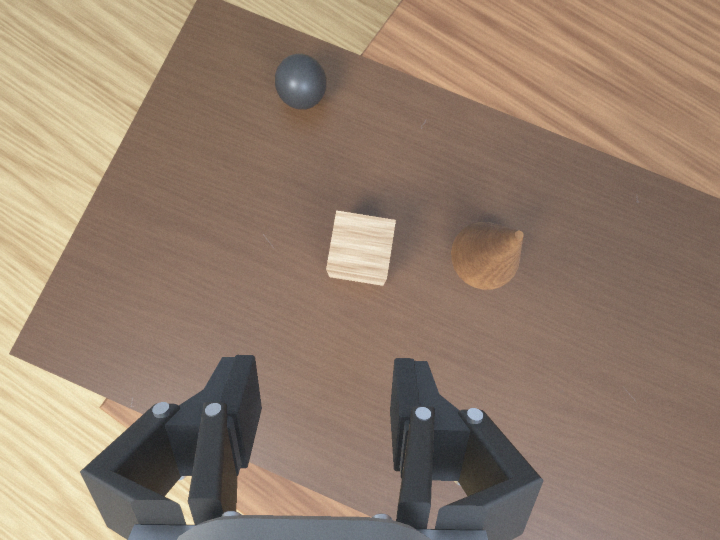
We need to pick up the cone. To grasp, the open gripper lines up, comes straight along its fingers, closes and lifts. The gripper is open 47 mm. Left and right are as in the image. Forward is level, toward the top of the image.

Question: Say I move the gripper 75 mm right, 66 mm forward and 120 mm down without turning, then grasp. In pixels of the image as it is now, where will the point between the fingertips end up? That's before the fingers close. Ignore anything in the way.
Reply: (456, 257)

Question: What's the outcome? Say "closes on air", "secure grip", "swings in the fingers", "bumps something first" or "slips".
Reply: bumps something first
